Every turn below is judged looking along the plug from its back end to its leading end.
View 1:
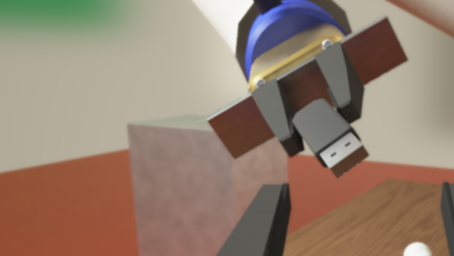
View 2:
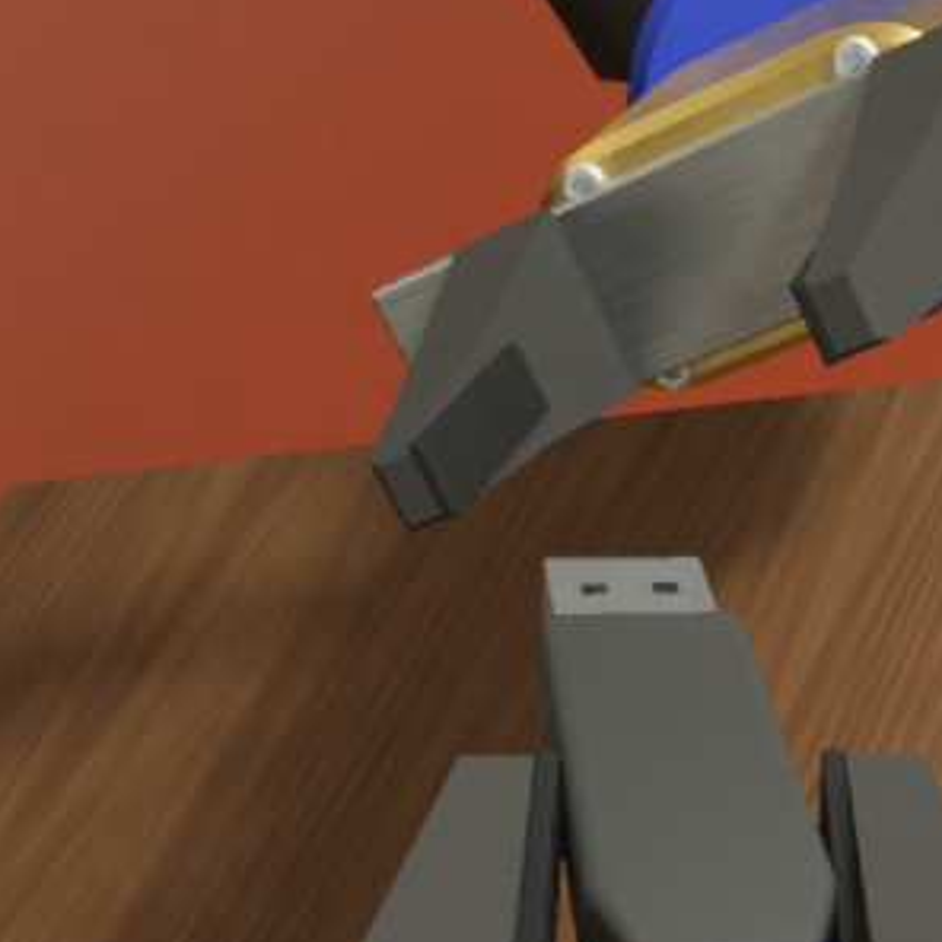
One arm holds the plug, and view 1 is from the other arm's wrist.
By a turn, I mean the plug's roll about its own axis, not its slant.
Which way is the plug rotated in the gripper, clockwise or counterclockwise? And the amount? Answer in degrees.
Clockwise, 3°
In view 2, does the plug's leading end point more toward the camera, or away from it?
Away
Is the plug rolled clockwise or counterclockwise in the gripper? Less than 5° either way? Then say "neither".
neither
